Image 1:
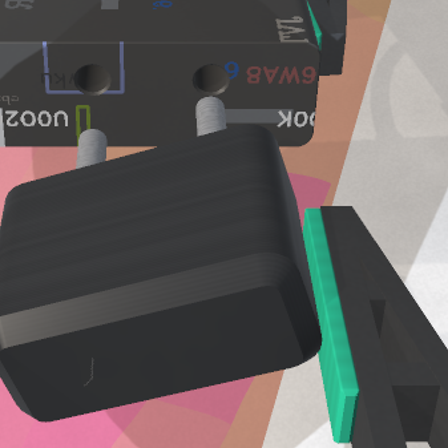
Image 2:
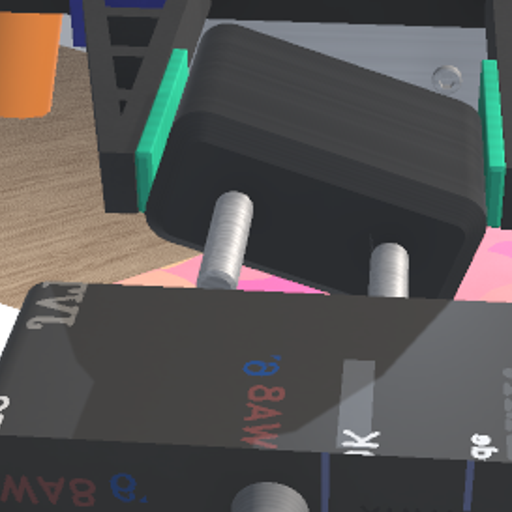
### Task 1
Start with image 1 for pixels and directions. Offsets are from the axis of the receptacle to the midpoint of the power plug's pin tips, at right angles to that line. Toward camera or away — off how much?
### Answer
2.2 mm away from the camera.

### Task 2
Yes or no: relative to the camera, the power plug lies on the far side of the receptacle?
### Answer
Yes

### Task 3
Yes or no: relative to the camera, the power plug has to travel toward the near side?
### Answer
Yes

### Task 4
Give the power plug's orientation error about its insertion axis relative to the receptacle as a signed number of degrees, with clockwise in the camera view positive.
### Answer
-18°

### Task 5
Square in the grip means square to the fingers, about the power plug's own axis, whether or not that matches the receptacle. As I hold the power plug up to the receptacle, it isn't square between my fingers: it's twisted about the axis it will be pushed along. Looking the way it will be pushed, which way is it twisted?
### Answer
Counterclockwise

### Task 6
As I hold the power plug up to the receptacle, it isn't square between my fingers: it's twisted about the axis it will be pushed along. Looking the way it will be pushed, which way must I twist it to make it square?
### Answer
Clockwise

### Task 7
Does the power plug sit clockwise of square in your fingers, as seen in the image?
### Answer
No
